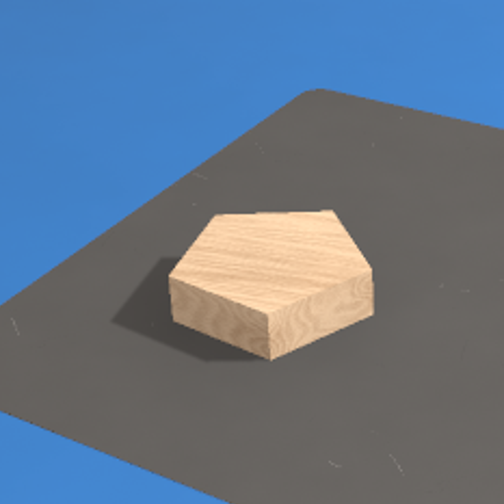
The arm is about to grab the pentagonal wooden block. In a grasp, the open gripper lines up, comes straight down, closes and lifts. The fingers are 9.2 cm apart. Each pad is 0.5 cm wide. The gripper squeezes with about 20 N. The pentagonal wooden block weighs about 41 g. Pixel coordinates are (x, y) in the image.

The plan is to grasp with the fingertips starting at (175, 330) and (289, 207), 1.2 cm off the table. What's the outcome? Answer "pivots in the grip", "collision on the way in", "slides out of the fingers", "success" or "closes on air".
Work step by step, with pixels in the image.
Way in: clear.
The fingers overlap it by 0.8 cm from their tips.
Width at the pads: 5.6 cm
Once gripped, the pads press on it about 20° from head-on.
Weight: about 41 g
Center of mass: (272, 277), 1.5 cm horizontally from the middle of where it's gripped
The pads can hold that.
Answer: success
